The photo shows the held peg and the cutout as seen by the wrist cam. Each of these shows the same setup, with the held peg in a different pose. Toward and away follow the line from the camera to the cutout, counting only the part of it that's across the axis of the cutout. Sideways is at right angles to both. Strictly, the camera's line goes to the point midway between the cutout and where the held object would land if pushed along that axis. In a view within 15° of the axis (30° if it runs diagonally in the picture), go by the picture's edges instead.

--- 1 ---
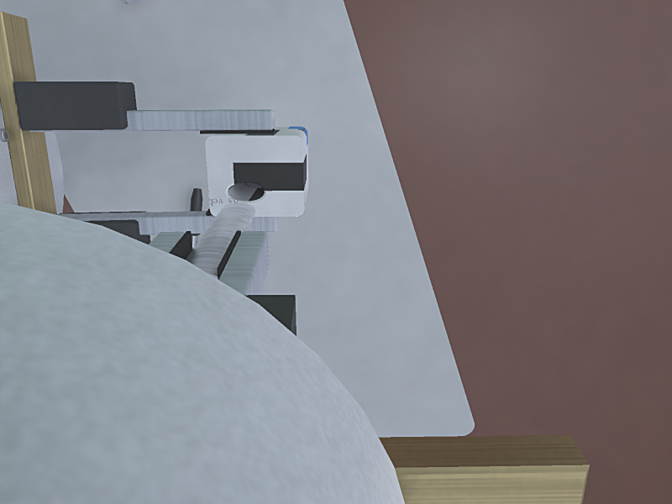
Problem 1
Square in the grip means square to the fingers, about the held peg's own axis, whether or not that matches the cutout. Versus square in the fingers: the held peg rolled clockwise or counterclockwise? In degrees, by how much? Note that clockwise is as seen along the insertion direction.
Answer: 0.0°
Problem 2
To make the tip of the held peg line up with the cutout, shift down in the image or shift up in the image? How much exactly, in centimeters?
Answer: Up, 0.33 cm
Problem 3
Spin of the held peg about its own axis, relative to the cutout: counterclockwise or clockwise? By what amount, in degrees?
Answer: 0.0°

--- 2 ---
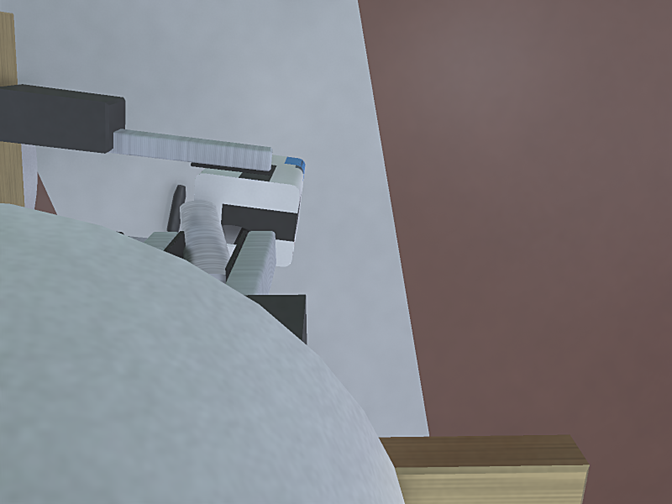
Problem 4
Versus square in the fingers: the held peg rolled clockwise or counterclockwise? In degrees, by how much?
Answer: Clockwise, 3.9°
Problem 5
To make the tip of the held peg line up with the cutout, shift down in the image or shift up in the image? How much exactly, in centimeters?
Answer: Down, 1.14 cm
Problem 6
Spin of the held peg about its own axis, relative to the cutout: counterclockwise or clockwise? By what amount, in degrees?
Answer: Counterclockwise, 4.2°

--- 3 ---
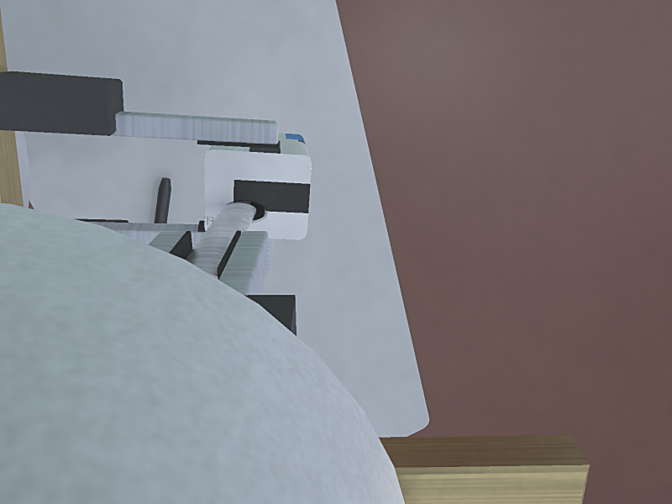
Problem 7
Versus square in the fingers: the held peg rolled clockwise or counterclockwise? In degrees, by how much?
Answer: 0.0°
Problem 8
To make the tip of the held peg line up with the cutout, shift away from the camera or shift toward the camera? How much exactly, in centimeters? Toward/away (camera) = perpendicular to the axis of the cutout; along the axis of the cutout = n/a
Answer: Away, 0.01 cm
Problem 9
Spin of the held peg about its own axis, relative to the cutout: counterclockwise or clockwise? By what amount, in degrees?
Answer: Counterclockwise, 4.6°

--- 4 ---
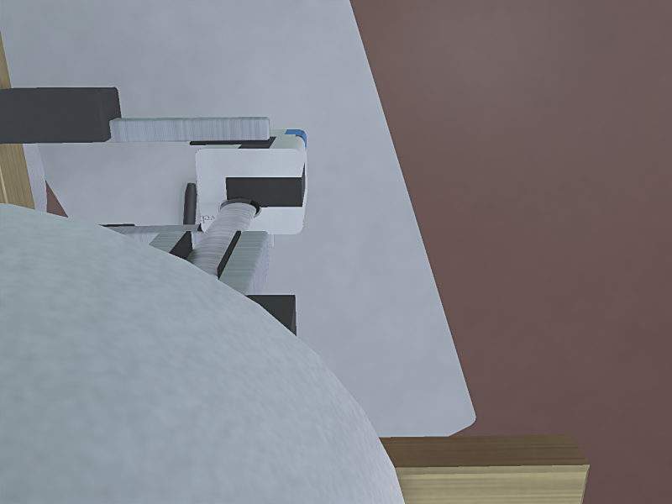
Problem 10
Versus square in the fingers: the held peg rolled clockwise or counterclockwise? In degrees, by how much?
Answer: 0.0°
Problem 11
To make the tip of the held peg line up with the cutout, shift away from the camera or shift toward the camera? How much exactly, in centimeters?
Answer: 0.00 cm
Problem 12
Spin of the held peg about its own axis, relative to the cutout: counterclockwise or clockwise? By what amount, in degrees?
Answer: 0.0°

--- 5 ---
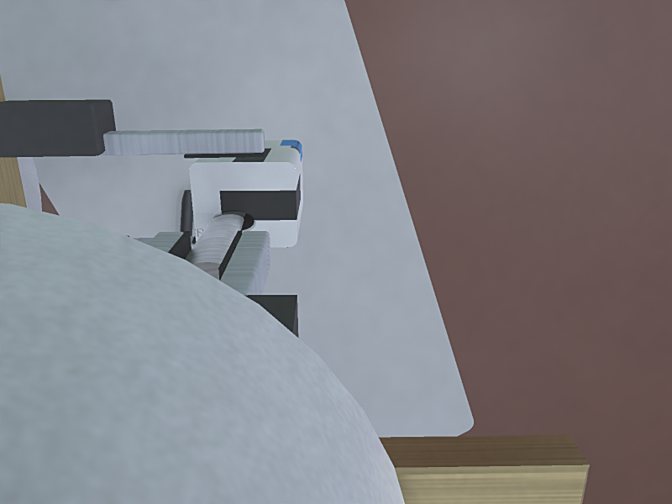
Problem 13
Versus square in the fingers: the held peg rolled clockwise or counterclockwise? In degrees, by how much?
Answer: Counterclockwise, 7.3°
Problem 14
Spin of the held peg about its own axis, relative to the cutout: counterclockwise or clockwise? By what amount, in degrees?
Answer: Counterclockwise, 7.1°

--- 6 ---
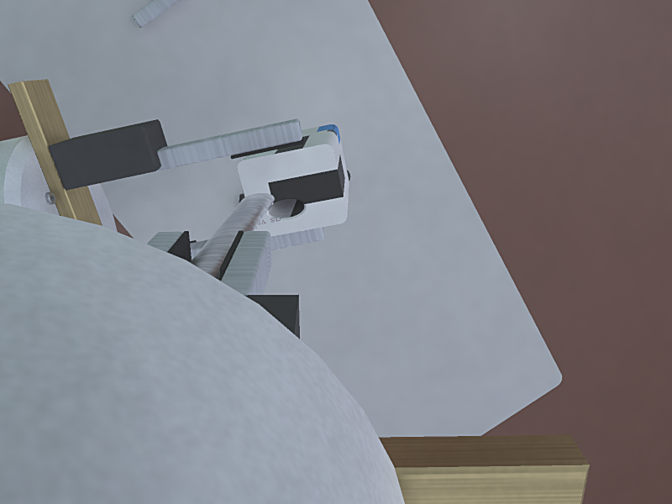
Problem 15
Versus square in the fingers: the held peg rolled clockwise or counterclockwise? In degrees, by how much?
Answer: Counterclockwise, 12.6°
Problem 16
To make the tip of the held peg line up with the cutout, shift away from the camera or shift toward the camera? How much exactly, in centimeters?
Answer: Away, 0.26 cm
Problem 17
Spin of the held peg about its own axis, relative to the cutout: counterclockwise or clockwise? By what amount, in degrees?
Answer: Counterclockwise, 0.7°
